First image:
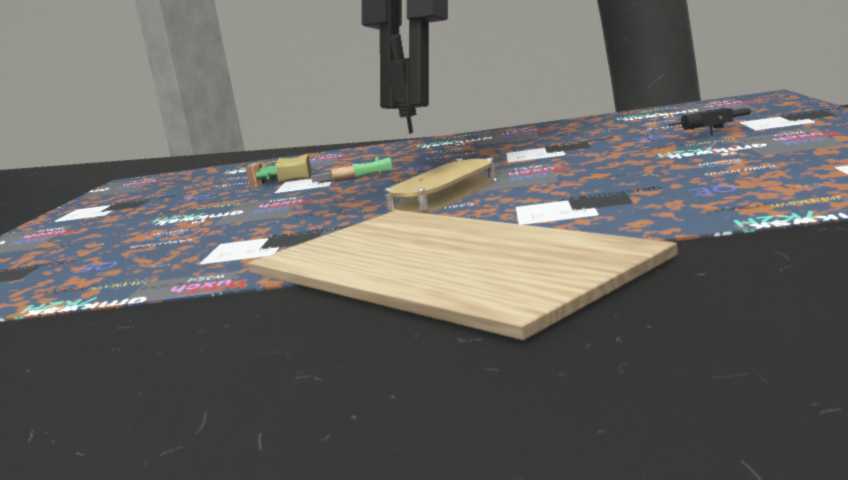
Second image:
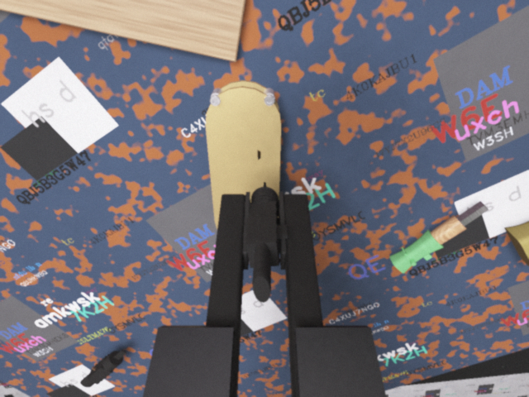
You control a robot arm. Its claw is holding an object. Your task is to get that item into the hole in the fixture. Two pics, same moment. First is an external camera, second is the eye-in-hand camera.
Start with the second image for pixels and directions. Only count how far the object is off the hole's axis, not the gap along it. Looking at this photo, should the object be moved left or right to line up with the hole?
It should be moved left.
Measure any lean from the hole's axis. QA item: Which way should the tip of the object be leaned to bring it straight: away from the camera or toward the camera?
The tip should be leaned 2.5° toward the camera.
